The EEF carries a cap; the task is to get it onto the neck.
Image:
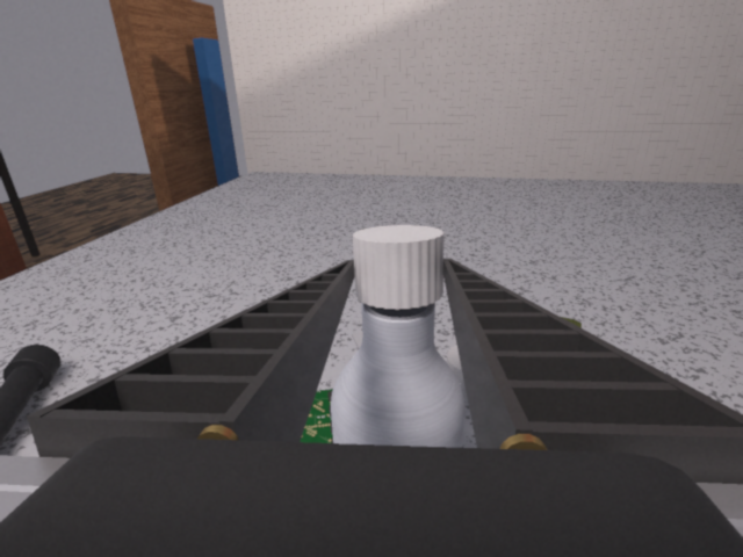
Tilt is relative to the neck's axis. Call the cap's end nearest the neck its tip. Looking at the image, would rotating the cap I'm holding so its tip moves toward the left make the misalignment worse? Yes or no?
No

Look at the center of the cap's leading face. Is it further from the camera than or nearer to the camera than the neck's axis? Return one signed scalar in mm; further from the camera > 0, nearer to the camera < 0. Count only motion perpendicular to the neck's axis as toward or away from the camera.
1

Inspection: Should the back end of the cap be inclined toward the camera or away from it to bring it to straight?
The back end should be inclined 9° toward the camera.
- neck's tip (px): (398, 302)
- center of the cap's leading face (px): (399, 293)
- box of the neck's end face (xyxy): [363, 286, 434, 320]
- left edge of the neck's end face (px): (363, 301)
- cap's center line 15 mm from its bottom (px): (398, 257)
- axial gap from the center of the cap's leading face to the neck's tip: 4 mm
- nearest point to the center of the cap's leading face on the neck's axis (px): (398, 293)
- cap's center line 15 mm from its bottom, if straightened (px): (399, 259)
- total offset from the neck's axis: 1 mm
